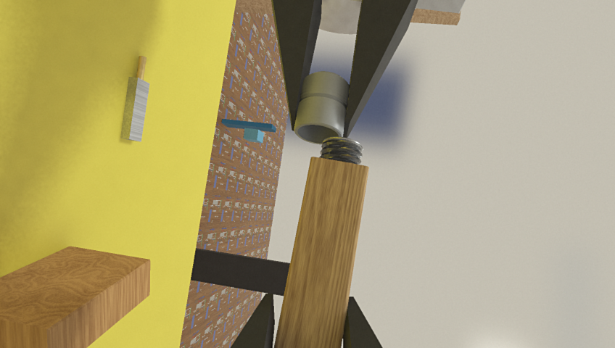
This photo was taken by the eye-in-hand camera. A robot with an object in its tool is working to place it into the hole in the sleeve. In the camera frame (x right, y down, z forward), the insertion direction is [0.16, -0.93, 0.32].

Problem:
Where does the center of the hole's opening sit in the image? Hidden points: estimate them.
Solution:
(318, 134)
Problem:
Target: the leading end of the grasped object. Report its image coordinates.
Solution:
(342, 144)
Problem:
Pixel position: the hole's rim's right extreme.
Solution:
(338, 137)
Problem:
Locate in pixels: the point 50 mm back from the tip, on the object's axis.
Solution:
(319, 278)
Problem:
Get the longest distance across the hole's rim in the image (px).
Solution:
42 px
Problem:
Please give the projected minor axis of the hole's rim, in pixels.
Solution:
18 px
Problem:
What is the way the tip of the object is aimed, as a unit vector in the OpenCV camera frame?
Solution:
[0.19, -0.94, 0.28]
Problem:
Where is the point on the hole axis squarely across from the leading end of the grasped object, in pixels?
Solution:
(316, 145)
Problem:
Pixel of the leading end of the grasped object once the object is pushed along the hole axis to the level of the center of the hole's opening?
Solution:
(344, 134)
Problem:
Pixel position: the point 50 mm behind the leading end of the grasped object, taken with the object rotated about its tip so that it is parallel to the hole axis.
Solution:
(323, 279)
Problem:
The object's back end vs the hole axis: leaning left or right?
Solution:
Left
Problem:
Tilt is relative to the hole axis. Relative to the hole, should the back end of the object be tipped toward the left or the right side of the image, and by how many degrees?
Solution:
Toward the right side, 2 degrees
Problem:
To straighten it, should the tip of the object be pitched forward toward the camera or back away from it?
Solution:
The tip should be pitched back away from the camera.
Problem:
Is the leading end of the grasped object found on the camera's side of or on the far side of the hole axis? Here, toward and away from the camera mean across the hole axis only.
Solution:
Camera's side
